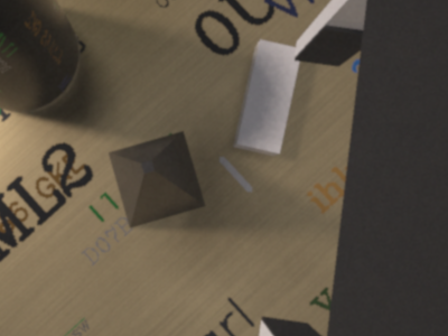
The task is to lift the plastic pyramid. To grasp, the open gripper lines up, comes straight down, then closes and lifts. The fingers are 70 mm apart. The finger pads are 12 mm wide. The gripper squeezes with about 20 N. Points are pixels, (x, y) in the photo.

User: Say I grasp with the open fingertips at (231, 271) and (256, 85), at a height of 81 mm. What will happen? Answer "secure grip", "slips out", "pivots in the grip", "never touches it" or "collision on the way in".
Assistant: never touches it
